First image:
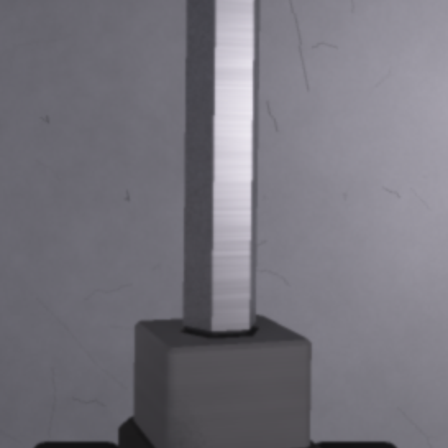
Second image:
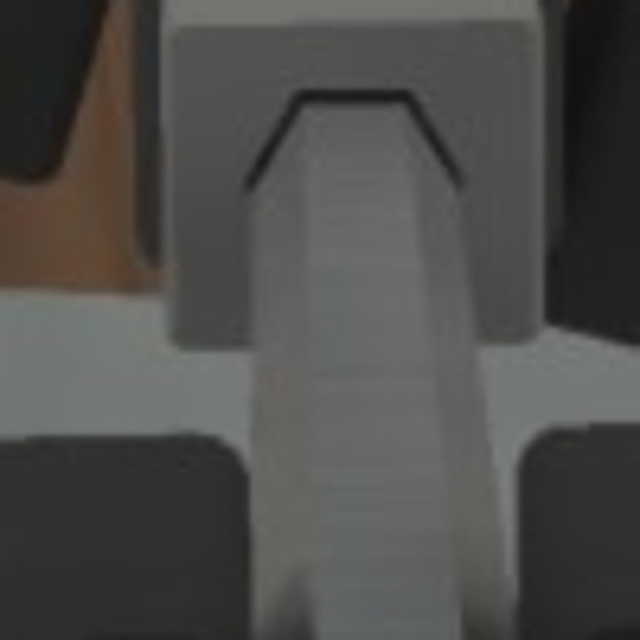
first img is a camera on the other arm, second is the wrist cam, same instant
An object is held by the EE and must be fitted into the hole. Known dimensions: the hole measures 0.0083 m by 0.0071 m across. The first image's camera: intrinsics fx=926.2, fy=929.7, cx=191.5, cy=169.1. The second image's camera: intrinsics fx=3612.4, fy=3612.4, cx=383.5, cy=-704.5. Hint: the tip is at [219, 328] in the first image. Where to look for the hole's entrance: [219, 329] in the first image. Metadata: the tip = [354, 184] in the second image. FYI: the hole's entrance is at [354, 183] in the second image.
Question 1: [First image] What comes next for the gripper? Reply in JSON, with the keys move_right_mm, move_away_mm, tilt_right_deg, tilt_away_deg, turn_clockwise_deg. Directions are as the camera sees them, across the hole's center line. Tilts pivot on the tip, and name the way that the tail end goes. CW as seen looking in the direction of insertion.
{"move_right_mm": 0.0, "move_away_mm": 0.0, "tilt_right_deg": 0, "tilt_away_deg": 0, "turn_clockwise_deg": 0}
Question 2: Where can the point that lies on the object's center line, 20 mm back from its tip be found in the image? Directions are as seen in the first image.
[222, 118]
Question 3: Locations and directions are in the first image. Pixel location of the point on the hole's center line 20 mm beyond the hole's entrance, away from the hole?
[222, 120]
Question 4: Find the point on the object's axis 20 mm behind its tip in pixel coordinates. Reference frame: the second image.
[369, 416]
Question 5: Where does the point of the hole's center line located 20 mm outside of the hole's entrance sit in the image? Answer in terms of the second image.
[369, 414]
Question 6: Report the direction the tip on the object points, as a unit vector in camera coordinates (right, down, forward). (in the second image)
[-0.03, -0.12, 0.99]
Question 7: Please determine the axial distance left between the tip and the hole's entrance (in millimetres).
0.2
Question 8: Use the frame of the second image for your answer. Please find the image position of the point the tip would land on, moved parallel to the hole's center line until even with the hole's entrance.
[354, 183]
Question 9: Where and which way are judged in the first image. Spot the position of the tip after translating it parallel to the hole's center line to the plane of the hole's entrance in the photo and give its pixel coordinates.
[219, 329]
